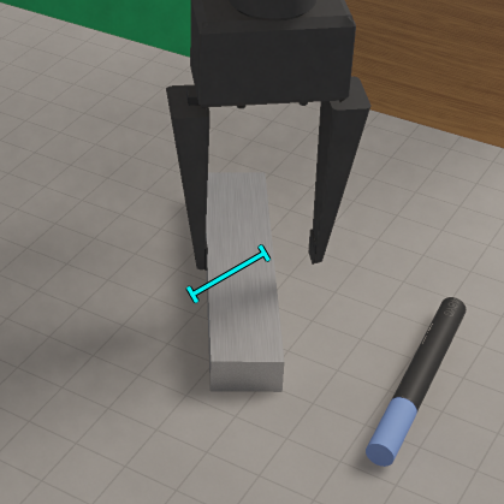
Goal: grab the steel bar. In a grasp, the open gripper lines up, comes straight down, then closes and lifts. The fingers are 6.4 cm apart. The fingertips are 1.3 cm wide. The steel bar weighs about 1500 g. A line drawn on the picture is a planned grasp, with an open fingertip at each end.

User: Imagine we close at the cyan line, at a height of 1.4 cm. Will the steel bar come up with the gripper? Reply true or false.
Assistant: false
